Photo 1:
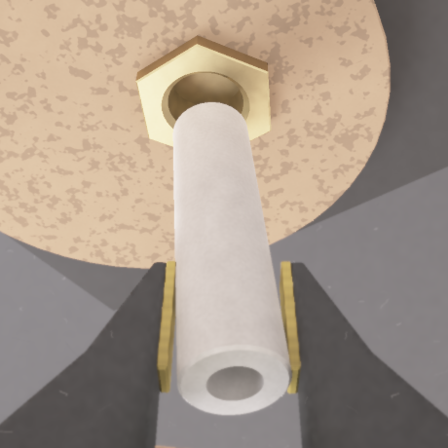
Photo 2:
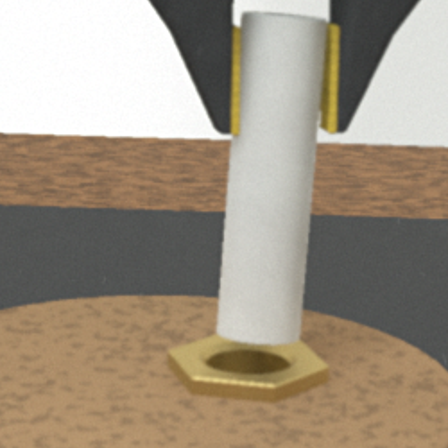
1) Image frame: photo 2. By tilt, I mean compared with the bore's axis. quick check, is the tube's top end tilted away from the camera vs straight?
yes

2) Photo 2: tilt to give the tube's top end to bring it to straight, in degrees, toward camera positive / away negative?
+7.0°

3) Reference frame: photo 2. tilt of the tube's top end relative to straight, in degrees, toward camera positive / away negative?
-7.0°

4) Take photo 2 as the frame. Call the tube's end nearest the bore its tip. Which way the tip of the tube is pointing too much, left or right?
It points too much to the left.

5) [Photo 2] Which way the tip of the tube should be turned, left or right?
It should be turned to the right.

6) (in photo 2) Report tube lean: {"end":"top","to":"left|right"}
{"end":"top","to":"right"}

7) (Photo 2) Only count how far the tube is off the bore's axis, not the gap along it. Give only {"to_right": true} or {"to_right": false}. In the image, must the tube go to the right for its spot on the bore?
{"to_right": false}

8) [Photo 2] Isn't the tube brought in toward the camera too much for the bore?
Yes
